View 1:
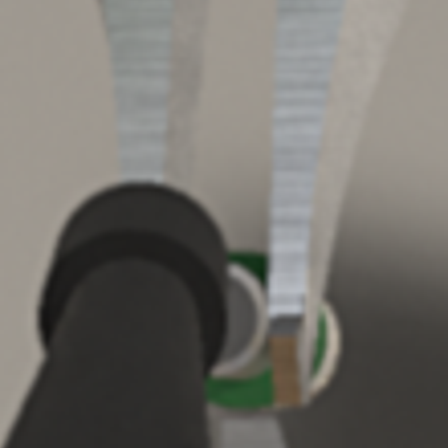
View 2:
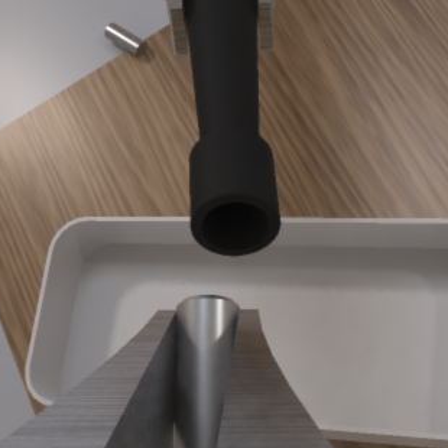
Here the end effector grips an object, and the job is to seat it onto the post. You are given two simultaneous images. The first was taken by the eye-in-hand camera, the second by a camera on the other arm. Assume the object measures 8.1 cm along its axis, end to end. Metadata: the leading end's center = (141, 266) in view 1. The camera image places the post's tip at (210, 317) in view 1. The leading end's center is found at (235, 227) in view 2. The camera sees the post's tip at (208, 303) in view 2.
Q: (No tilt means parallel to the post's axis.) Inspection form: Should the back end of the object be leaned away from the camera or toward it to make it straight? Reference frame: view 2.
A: The back end should be leaned 20.0° toward the camera.

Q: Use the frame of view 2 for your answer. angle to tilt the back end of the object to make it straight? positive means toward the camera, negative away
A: +20.0°

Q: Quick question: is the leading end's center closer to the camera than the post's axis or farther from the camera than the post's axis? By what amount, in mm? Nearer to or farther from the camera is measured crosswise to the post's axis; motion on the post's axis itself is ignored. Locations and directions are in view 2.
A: Closer, 5.0 mm

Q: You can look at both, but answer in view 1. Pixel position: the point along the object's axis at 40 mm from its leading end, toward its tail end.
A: (119, 404)

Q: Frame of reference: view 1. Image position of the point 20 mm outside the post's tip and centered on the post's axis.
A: (190, 309)

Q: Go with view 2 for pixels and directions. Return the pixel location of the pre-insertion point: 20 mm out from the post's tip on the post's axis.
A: (209, 206)

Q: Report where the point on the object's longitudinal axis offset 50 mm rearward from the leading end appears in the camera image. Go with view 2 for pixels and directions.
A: (224, 66)

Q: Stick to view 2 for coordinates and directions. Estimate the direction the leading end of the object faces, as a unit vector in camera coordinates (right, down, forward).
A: [0.07, 0.82, -0.56]

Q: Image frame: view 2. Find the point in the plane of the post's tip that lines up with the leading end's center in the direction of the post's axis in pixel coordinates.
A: (235, 295)

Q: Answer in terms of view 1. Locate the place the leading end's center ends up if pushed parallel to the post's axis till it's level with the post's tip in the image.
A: (158, 274)

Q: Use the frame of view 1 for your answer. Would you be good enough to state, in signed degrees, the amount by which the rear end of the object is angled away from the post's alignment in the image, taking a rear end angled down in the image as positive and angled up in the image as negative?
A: +19.7°
